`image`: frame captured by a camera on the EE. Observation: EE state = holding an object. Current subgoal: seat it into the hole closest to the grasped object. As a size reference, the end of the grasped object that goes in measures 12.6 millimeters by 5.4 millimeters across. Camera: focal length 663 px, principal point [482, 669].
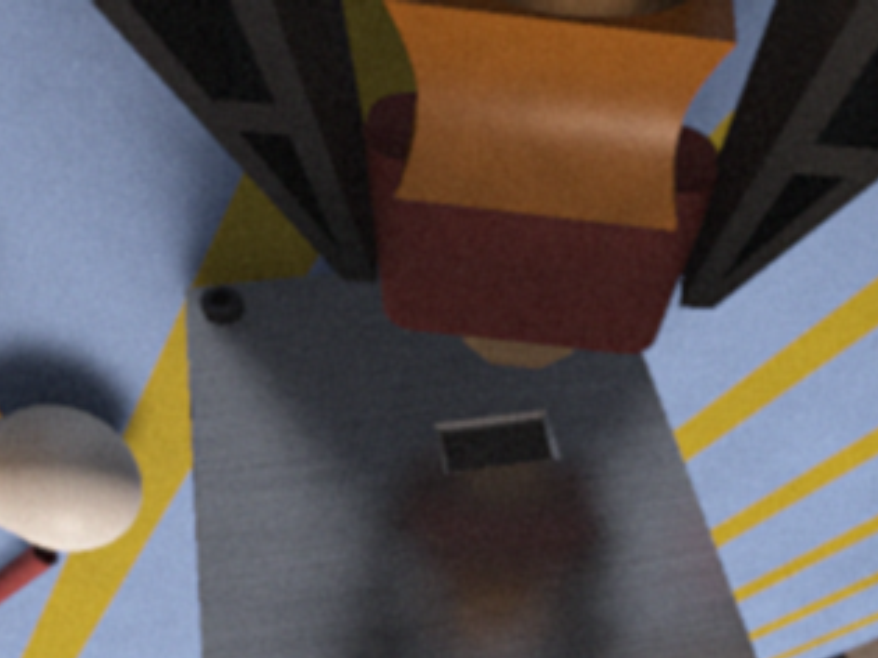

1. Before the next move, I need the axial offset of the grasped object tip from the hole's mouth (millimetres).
9

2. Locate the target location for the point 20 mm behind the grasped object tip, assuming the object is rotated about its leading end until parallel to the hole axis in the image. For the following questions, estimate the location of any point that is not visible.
[534, 189]

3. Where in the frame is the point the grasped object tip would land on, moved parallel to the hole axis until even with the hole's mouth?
[510, 412]

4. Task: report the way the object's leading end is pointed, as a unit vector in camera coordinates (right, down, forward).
[-0.06, 0.38, 0.92]

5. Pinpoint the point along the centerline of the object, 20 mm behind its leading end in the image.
[537, 187]

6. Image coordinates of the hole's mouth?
[496, 441]

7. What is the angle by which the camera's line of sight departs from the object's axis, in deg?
48

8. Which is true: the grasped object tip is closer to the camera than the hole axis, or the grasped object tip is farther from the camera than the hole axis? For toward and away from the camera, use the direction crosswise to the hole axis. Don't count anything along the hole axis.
farther

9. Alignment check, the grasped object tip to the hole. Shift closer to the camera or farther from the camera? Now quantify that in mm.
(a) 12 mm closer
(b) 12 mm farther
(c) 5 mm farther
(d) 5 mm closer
d

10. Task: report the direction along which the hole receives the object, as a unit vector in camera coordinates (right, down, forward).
[-0.04, 0.37, 0.93]

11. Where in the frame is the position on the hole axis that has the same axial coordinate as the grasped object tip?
[501, 389]

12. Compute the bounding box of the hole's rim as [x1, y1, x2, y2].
[439, 413, 554, 469]

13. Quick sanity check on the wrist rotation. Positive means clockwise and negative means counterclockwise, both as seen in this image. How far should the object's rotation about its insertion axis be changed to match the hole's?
-16°

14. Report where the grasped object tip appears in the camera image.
[515, 358]
